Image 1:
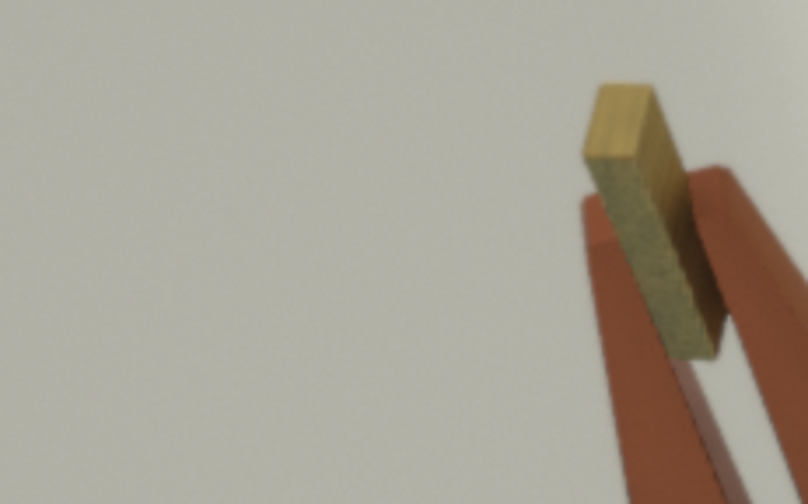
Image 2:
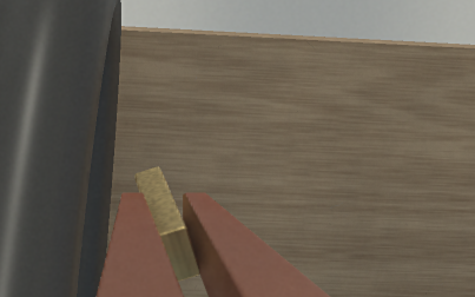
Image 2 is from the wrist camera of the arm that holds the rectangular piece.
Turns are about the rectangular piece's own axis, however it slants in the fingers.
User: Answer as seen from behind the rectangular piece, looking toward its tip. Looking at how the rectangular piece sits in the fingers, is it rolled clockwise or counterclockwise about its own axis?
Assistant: counterclockwise
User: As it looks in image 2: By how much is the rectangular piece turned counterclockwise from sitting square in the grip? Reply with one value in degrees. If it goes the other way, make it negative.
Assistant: +18.4
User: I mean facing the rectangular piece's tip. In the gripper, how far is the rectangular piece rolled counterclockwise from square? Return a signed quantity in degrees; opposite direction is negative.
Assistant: -18.4
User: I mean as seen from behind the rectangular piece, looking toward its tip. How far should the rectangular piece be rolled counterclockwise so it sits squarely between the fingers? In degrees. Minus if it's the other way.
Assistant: -18.4
